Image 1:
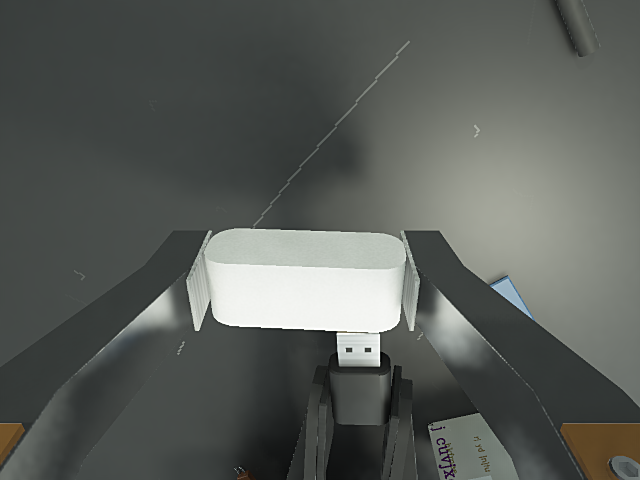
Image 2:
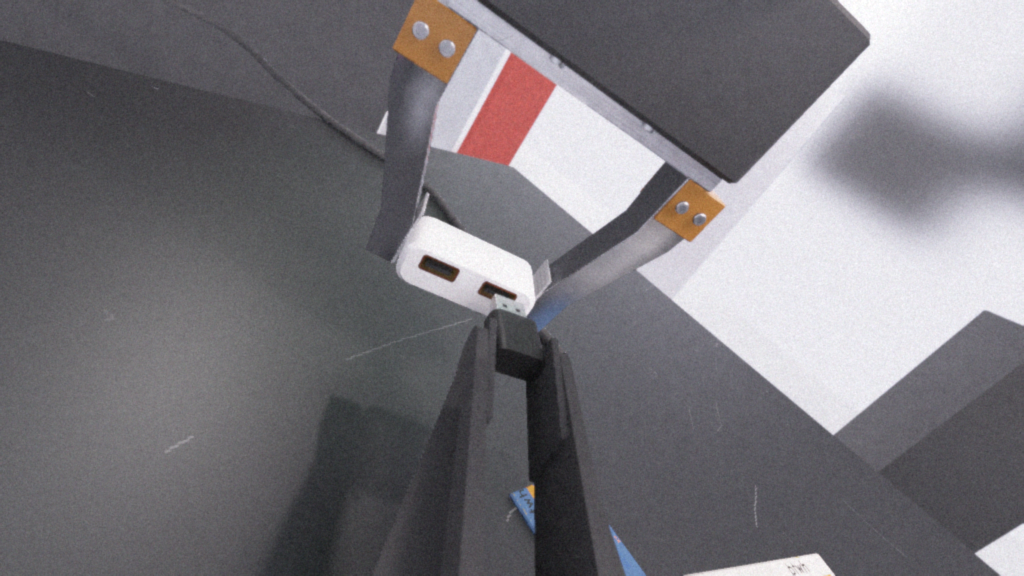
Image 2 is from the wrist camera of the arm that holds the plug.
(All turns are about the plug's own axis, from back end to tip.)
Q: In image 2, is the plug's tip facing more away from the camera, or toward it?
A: away
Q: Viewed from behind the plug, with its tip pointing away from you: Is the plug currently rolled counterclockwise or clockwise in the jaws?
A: clockwise
